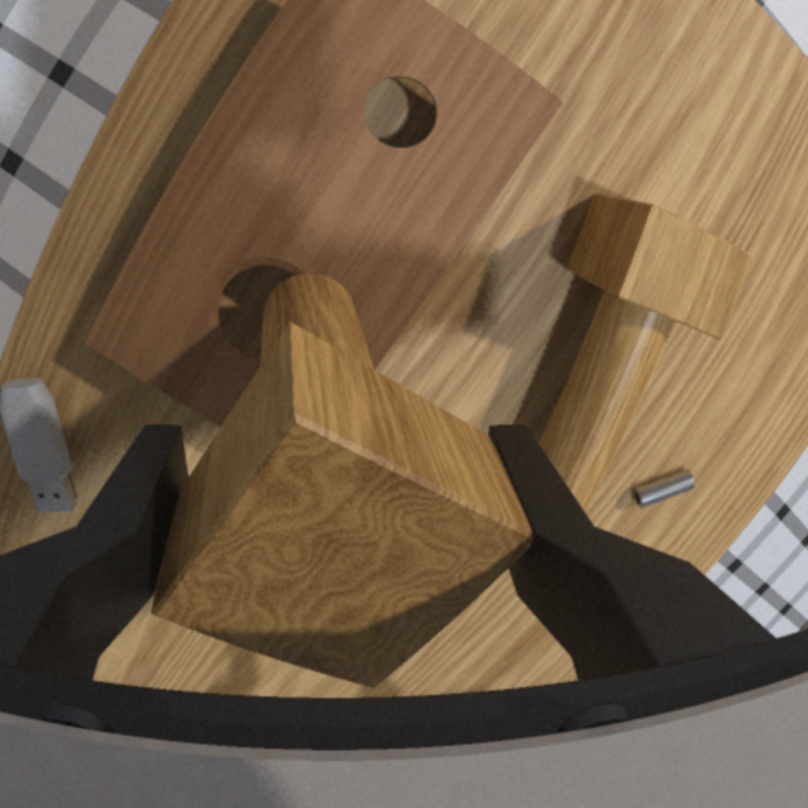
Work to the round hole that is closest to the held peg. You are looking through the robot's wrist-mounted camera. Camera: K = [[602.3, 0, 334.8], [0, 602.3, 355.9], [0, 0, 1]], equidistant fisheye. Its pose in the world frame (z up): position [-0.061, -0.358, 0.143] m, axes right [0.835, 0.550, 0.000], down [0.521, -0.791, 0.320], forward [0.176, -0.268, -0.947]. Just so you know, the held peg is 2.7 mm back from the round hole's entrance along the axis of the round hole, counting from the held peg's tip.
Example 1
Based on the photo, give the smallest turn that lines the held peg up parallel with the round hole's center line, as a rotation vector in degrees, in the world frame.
[-3, -8, 0]
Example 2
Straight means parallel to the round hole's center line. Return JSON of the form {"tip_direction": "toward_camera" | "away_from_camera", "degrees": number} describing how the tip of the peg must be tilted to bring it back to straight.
{"tip_direction": "away_from_camera", "degrees": 5}
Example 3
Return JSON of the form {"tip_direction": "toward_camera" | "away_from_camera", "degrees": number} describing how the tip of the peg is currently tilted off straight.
{"tip_direction": "toward_camera", "degrees": 5}
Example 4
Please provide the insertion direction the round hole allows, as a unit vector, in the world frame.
[0.00, 0.00, -1.00]
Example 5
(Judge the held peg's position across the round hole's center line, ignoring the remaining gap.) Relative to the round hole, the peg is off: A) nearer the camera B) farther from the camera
A
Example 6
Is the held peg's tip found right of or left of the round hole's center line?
right
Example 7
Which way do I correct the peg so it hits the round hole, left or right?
left
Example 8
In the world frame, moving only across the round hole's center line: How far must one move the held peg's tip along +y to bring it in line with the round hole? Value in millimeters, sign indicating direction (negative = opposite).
-5.5
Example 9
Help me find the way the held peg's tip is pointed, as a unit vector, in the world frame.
[-0.14, 0.05, -0.99]
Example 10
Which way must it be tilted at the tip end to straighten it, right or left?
right
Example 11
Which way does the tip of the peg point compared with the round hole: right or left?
Left
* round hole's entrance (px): x=265, y=315
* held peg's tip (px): x=309, y=317
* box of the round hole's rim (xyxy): [216, 266, 315, 362]
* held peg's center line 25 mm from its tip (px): x=315, y=371
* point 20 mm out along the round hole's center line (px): x=253, y=343
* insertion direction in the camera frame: [0.00, -0.32, 0.95]
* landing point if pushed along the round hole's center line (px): x=309, y=313
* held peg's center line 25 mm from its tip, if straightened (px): x=303, y=355
